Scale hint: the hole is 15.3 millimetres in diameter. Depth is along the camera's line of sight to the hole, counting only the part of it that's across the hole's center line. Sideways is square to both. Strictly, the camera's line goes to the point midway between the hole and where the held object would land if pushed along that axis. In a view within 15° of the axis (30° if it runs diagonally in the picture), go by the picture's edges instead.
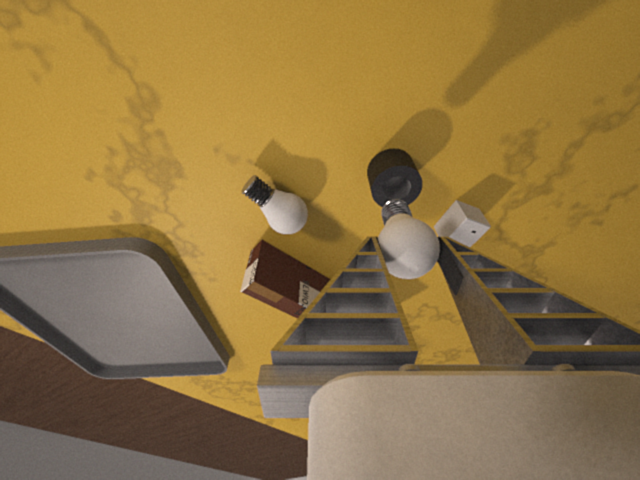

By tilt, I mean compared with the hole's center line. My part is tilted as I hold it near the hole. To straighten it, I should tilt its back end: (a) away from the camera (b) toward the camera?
a

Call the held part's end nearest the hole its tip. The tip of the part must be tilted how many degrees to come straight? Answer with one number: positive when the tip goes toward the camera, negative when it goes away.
+4°

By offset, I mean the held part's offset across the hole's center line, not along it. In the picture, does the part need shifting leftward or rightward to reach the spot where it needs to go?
It needs shifting rightward.

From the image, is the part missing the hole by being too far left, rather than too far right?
Yes
